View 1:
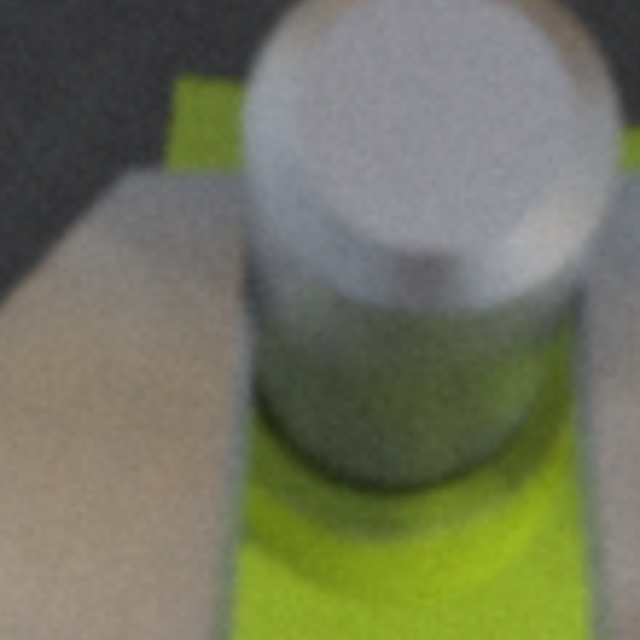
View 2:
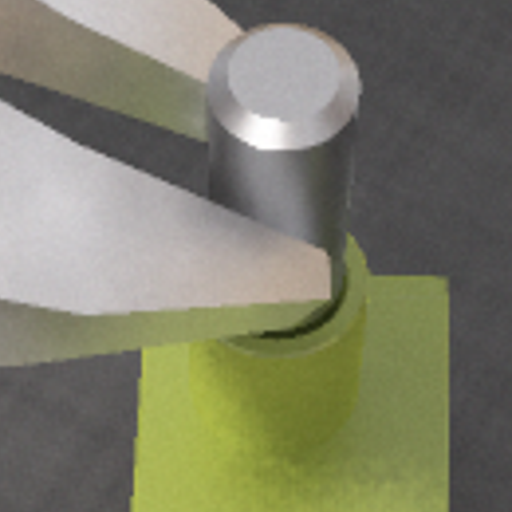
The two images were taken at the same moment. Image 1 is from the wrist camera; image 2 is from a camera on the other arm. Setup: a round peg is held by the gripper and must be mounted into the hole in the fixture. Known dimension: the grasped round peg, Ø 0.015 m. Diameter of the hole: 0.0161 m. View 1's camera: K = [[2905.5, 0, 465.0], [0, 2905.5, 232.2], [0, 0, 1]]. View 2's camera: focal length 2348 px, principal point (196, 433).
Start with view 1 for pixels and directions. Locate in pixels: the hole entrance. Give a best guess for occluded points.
(391, 346)

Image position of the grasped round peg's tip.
(400, 348)

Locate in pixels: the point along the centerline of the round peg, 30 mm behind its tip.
(424, 187)

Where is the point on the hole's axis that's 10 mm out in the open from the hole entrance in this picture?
(390, 300)

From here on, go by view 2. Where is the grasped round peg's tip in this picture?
(275, 280)

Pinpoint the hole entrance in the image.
(277, 278)

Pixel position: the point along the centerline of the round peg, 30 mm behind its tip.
(281, 131)

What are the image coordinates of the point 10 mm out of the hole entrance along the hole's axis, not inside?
(278, 229)

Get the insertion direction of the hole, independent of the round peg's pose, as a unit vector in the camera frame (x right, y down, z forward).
[0.02, 0.47, 0.88]

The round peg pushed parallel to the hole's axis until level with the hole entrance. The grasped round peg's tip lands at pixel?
(275, 281)

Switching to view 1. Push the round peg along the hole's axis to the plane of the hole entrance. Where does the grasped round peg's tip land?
(400, 350)

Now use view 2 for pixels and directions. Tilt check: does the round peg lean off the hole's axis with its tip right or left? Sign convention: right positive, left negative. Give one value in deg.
0

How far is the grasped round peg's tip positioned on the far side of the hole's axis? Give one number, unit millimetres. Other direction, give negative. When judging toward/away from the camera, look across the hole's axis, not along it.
-1

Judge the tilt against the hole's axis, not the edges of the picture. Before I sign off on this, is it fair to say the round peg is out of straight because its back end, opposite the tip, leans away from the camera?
No

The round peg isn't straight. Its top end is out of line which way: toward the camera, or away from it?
toward

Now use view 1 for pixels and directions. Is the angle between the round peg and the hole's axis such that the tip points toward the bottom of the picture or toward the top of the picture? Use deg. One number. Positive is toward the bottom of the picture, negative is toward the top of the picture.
0
